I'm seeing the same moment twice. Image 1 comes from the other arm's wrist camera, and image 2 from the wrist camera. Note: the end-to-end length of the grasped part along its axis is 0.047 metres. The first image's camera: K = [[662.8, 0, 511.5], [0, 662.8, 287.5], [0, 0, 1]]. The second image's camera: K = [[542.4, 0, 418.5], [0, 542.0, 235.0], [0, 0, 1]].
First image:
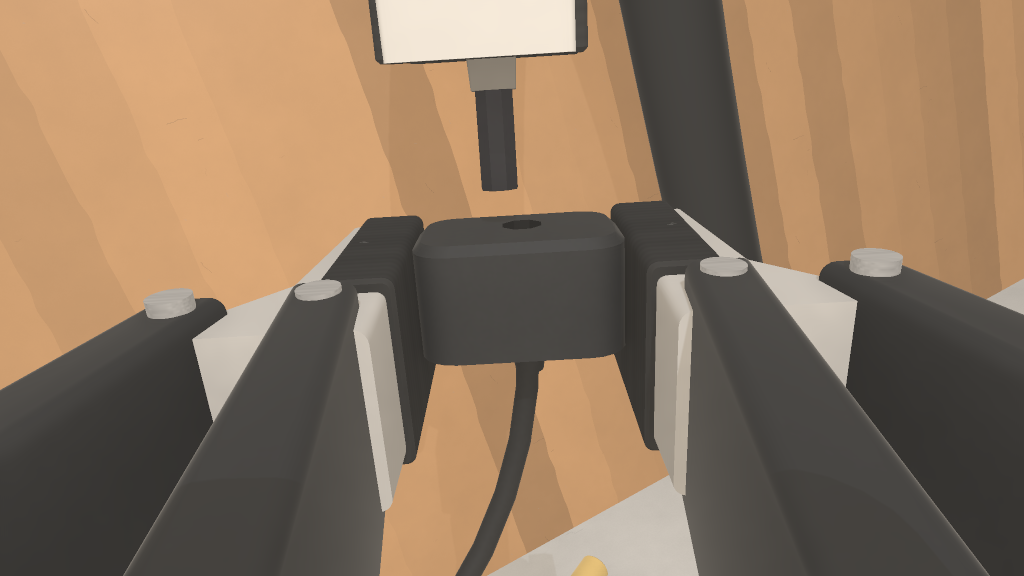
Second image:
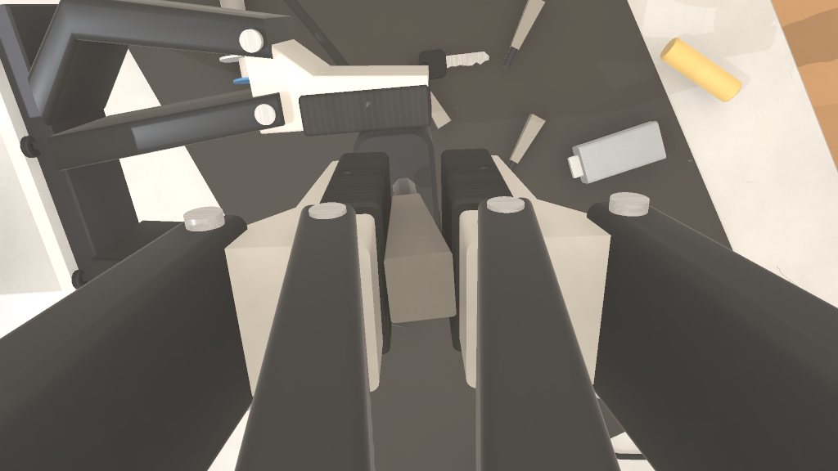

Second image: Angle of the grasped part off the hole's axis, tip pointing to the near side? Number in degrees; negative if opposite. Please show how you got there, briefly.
If it were straight, the grasped part would be seen about 18° from end-on
It's seen about 18° from end-on
Its rear end leans 18 - 18 = 0°
=> 0
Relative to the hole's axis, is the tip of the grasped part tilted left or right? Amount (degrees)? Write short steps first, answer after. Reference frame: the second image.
Tip at (403, 188)
30 mm back along its center line: (413, 242)
If it were straight, that would be at (402, 243)
The difference has a component of 10.9 px right
At about 5.9 px/mm, that's 10.9 / 5.9 = 1.8 mm
Its rear end leans asin(1.8 / 30) = 3° that way, so its tip points left
=> 3° left
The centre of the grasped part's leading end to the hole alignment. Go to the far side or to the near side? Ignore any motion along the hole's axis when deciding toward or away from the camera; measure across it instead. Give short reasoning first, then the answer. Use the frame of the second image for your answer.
The second image: tip at (403, 188), hole at (404, 192)
The first image: tip at (500, 189), hole at (521, 224)
Let g be the gap along the axis, d the offset away from the second image's camera, and s the offset to the right in the second image
s ≈ -0.2 mm
In the second image it looks -0.9 mm out along the axis: 0.32 g + 0.95 d = -0.9
In the first image it looks 5.0 mm out along the axis: 0.97 g - 0.03 d + 0.23 s = 5.0
Solving: g = 5.1 mm, d = -2.7 mm
=> Far side
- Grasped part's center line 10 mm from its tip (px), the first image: (495, 114)
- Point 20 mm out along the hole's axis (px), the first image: (513, 74)
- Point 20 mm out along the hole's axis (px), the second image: (403, 225)
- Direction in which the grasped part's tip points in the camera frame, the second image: [-0.08, -0.38, 0.92]
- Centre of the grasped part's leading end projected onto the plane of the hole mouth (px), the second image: (404, 181)
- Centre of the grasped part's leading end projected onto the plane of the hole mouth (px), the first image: (502, 225)
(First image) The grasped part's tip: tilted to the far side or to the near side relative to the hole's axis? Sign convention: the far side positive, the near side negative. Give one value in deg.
-4
